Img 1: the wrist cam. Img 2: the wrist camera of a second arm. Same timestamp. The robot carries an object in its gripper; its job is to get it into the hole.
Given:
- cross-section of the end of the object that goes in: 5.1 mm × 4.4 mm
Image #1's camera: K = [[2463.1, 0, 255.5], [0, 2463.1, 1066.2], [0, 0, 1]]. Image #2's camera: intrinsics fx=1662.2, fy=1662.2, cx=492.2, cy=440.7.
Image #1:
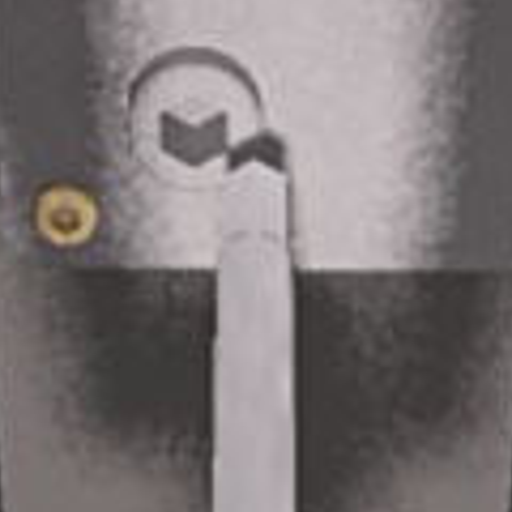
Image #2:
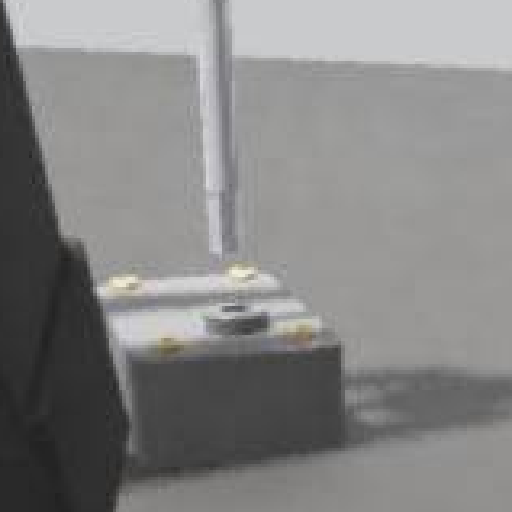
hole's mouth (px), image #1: (194, 132)
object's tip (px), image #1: (254, 190)
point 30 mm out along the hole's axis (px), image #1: (193, 369)
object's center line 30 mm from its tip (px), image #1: (254, 441)
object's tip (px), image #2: (227, 253)
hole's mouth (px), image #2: (236, 308)
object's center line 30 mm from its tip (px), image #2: (215, 56)
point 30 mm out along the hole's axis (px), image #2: (223, 111)
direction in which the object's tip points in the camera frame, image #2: [0.01, 0.95, 0.30]
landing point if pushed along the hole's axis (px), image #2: (230, 303)
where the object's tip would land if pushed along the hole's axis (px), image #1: (253, 132)
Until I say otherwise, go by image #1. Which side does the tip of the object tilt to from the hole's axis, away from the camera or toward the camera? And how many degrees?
0 deg
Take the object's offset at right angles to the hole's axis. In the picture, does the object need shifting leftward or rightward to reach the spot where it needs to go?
It needs shifting leftward.
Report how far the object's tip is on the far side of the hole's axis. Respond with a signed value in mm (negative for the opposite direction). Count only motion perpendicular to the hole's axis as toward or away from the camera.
0.1
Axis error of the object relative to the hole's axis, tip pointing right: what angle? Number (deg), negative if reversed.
1
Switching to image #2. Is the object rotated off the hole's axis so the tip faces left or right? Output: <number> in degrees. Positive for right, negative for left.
0
